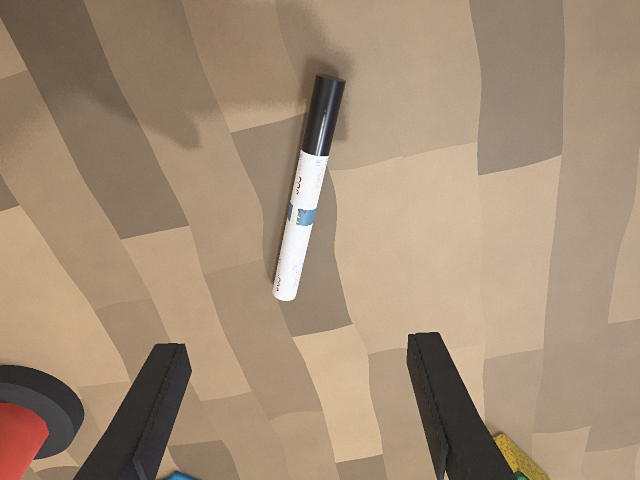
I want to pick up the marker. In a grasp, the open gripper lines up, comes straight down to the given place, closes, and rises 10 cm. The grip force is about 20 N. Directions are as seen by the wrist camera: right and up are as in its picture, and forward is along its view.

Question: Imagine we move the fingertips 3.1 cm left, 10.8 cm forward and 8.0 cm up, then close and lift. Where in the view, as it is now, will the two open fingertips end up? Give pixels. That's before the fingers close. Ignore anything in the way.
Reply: [194, 161] and [312, 156]

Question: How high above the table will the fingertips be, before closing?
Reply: 0.9 cm

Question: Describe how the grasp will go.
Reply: A finger hits the marker on the way in.
